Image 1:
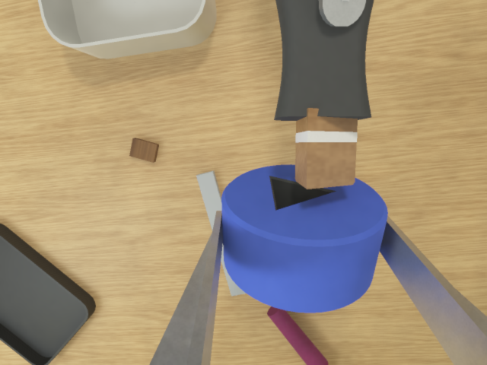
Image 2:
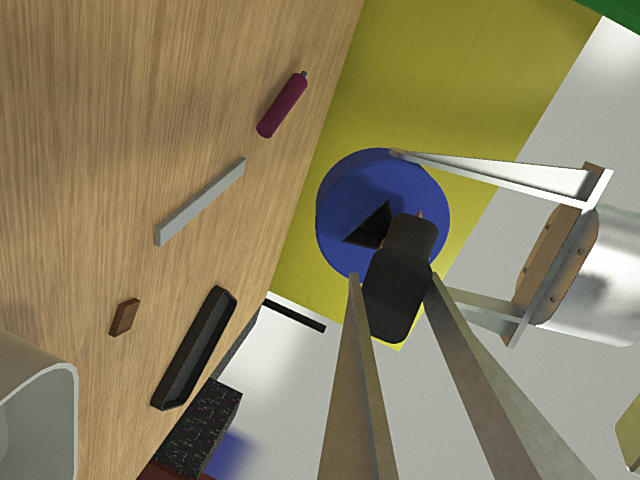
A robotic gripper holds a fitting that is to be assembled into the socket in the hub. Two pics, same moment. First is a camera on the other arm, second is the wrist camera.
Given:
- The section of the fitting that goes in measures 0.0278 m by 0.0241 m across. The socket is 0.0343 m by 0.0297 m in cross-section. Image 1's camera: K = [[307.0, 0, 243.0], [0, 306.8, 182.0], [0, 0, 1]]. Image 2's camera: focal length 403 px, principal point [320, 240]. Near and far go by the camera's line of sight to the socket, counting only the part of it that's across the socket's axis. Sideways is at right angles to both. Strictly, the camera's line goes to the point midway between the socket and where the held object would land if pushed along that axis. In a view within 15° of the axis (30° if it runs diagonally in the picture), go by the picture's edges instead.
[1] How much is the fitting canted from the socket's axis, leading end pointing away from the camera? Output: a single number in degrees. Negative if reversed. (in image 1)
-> -18
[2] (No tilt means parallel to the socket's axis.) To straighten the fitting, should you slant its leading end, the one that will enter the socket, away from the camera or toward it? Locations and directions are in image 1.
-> away
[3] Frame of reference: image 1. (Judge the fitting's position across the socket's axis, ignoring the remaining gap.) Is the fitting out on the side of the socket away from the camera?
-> No
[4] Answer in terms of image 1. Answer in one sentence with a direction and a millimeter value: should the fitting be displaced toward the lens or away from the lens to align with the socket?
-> It should be displaced 14.2 mm away from the lens.
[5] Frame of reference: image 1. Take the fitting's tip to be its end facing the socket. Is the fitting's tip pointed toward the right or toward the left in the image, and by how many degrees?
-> Toward the right, 4°
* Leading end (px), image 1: [318, 184]
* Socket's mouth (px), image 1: [293, 191]
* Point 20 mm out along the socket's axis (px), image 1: [296, 153]
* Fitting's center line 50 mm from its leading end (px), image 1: [321, 67]
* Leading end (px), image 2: [411, 235]
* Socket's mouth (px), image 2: [376, 232]
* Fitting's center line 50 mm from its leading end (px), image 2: [399, 268]
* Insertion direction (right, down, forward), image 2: [-0.01, -0.41, 0.91]
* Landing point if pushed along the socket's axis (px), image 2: [406, 227]
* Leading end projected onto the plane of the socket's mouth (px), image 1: [315, 207]
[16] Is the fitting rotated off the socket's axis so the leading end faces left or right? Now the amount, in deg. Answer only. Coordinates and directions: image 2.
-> Right, 14°
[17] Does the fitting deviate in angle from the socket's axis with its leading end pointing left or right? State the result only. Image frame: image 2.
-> Right
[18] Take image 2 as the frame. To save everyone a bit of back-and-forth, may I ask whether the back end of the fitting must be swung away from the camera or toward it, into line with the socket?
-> Away
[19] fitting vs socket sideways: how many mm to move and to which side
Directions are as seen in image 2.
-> 17.4 mm, left
